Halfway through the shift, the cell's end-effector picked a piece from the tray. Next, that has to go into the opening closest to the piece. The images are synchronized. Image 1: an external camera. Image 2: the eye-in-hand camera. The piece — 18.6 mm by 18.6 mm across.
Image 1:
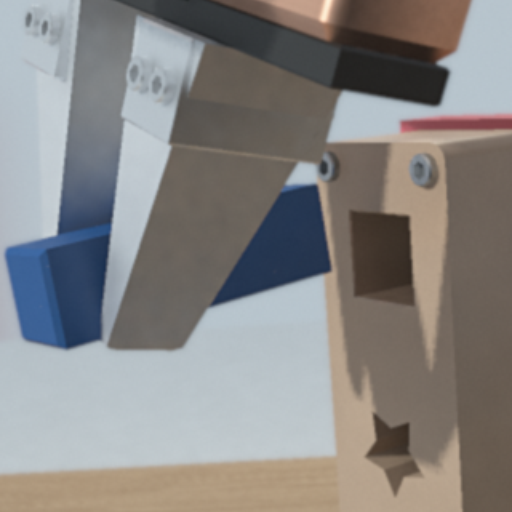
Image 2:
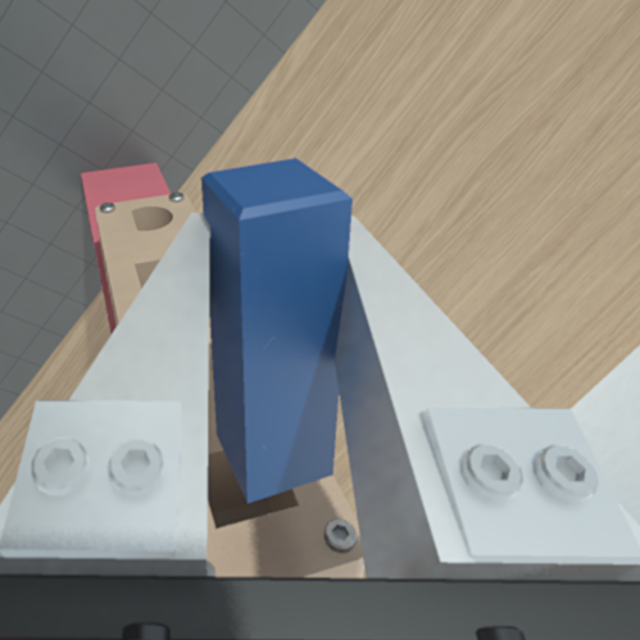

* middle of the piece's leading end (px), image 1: [301, 226]
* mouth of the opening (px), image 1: [380, 258]
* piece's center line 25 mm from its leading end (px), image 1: [203, 252]
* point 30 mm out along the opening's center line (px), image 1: [270, 280]
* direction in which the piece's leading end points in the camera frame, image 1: [0.82, -0.24, 0.52]
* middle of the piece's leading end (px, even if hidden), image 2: [272, 457]
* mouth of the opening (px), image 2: [244, 479]
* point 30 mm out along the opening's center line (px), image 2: [243, 391]
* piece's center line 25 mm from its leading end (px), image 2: [272, 365]
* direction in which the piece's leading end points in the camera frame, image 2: [0.05, 0.89, 0.46]
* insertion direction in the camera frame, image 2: [0.03, 0.85, 0.53]
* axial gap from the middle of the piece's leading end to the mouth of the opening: 18.4 mm
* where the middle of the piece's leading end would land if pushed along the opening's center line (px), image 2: [270, 510]
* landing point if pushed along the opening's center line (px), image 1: [368, 215]
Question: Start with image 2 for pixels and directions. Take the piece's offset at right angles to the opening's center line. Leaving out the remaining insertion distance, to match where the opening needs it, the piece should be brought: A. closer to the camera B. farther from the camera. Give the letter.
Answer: B
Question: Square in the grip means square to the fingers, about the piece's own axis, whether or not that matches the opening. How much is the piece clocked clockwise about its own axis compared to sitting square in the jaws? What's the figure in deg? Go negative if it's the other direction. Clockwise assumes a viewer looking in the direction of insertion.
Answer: -18
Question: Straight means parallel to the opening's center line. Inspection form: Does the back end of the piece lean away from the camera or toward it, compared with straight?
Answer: The back end leans 4° away from the camera.
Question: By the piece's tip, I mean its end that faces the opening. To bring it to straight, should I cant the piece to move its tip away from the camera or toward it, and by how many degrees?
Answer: Tip away from the camera, 4°
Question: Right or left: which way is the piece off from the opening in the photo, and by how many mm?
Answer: Right, 6.3 mm
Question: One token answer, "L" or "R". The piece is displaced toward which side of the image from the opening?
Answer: R
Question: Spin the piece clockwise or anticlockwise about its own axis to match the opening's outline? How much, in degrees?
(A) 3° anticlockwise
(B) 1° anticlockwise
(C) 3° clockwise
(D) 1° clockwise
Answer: C
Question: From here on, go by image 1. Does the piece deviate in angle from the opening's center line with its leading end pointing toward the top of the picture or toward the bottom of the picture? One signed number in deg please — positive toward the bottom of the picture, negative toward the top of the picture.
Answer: -4
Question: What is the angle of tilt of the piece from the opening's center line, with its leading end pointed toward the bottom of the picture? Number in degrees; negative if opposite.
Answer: -4
